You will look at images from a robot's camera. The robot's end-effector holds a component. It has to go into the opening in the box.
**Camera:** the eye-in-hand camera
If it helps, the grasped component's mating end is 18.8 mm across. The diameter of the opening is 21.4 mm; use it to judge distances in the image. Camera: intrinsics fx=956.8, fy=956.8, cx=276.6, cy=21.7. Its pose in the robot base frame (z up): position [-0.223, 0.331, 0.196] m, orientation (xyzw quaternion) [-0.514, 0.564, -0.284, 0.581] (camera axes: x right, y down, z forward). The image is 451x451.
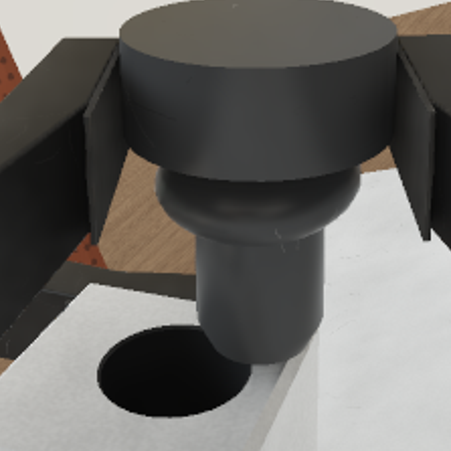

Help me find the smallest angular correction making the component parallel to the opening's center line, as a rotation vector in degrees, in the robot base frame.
[0, 0, 0]

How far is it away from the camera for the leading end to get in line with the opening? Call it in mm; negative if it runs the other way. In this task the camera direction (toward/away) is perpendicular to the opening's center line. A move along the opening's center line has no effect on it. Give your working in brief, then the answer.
Leading end at (260, 335), opening at (175, 367)
Gap along the axis ≈ 2.3 mm
Pushed straight in, it lands at (260, 348)
Its miss has a component of 15.8 px away from the camera
Scale that way ≈ 4.03 px/mm
Offset = 15.8 / 4.03 = 3.9 mm
So: -3.9

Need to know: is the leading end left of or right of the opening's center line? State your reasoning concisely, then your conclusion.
Leading end at (260, 335), opening at (175, 367)
Gap along the axis ≈ 2.3 mm
Pushed straight in, it lands at (260, 348)
Its miss has a component of 85.7 px right
Scale that way ≈ 6.81 px/mm
Offset = 85.7 / 6.81 = 12.6 mm
So: Right

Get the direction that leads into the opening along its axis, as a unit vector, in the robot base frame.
[0.00, 0.38, -0.93]

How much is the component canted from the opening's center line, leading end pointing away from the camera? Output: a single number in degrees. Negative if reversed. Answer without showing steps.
0

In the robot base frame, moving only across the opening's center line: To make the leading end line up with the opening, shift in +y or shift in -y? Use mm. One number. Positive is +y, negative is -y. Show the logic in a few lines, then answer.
Move right ≈ -12.6 mm, along [0.27, -0.89, -0.36]
Move away from the camera ≈ -3.9 mm, along [0.96, 0.25, 0.10]
y: -12.6 × -0.89 + -3.9 × 0.25 = 10.2 mm
So: 10.2

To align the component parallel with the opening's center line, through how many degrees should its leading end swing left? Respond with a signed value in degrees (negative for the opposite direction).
0

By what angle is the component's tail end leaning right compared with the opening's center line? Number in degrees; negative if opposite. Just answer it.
0
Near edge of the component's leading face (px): (263, 364)
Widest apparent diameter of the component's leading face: 99 px
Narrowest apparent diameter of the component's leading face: 56 px
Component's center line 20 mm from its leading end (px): (259, 212)
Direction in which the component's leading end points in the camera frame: [0.00, 0.97, 0.26]
